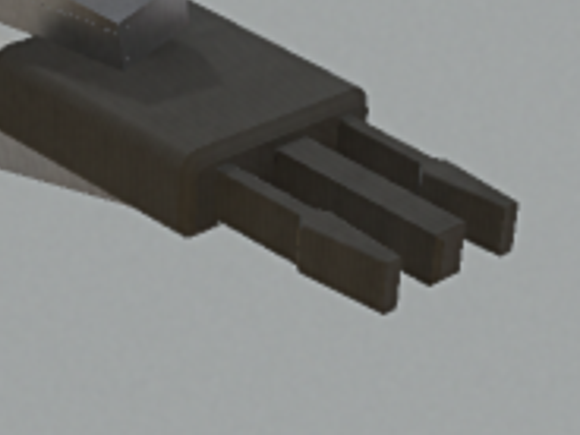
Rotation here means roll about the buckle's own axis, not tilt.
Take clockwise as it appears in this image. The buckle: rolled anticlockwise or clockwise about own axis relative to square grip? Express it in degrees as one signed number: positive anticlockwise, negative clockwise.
-10
